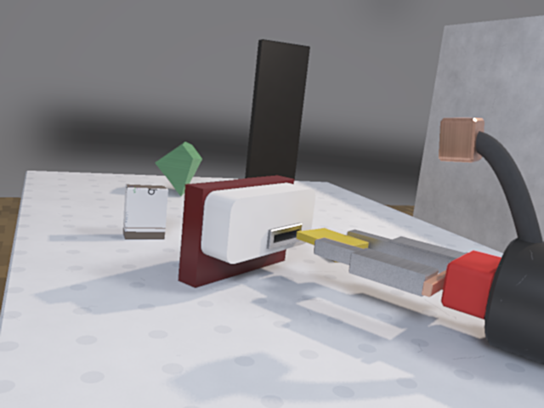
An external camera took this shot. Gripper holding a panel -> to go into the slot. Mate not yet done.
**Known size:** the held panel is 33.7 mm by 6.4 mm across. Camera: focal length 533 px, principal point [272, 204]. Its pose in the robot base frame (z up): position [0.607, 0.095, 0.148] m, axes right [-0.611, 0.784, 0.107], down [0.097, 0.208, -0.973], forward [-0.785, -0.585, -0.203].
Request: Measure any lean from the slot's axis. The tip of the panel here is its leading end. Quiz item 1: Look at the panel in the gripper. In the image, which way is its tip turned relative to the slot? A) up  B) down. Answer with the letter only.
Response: A

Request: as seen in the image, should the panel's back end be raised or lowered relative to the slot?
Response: it should be raised.

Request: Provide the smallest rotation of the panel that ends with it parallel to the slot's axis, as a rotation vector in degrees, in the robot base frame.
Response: [0, 0, 9]

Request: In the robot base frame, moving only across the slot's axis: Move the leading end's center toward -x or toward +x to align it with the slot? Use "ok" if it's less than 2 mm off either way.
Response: +x

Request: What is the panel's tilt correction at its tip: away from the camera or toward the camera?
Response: The tip needs 9° toward the camera.

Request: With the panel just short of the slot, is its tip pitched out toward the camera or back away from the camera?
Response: Back away from the camera

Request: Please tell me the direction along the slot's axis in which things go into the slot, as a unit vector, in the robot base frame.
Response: [0.00, -1.00, 0.00]

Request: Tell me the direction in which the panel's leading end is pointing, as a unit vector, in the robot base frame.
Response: [-0.16, -0.99, 0.00]

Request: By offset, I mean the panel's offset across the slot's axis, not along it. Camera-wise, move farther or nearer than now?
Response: Nearer

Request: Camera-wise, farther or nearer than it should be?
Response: Farther

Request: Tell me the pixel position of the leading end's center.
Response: [310, 233]

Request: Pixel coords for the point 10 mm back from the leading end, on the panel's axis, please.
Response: [319, 236]

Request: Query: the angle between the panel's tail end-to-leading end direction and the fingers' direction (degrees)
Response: 9

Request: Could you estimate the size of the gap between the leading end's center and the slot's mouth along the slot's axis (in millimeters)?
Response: 4.1

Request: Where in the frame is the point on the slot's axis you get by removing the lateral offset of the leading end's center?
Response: [290, 237]

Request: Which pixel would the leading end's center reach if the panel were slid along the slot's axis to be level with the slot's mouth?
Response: [306, 231]

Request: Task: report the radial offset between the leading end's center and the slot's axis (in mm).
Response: 28.7
